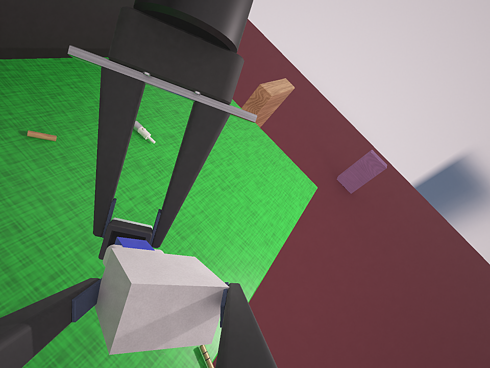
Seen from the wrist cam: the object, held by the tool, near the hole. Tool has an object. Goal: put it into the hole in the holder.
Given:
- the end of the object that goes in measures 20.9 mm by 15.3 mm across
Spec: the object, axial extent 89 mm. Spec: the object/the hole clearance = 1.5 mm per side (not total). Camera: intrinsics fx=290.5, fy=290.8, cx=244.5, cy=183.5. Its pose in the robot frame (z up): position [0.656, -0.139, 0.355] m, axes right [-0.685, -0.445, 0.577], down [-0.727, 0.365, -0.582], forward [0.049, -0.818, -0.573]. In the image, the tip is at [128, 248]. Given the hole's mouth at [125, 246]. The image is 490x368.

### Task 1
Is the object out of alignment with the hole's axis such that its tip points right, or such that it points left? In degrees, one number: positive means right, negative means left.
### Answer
-19
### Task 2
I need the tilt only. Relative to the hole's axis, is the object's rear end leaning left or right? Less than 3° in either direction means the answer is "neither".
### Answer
right
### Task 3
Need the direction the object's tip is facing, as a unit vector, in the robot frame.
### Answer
[0.56, -0.47, -0.68]
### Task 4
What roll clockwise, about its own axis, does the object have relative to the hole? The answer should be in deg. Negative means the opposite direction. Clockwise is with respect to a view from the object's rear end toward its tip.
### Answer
1
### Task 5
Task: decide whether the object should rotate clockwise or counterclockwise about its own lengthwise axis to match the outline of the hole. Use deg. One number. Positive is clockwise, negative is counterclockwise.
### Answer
-1
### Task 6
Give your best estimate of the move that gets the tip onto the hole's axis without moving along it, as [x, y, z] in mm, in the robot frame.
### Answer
[1.9, 1.2, -0.3]
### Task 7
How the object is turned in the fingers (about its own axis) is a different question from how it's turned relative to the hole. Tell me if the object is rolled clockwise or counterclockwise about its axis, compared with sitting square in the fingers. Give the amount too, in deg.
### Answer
19° clockwise
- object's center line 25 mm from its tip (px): [138, 262]
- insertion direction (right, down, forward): [-0.29, -0.09, 0.95]
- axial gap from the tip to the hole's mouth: 3.4 mm
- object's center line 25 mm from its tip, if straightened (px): [124, 260]
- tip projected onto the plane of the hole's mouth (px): [128, 247]
